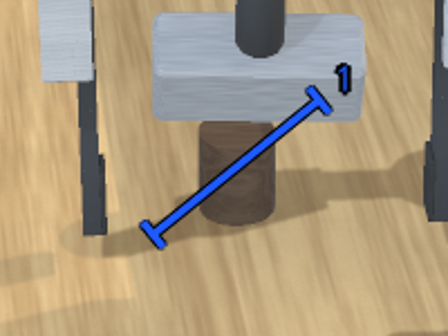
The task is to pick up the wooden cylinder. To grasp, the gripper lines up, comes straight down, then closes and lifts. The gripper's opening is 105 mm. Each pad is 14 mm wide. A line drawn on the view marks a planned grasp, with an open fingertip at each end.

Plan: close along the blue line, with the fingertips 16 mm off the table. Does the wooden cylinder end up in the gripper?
Yes.
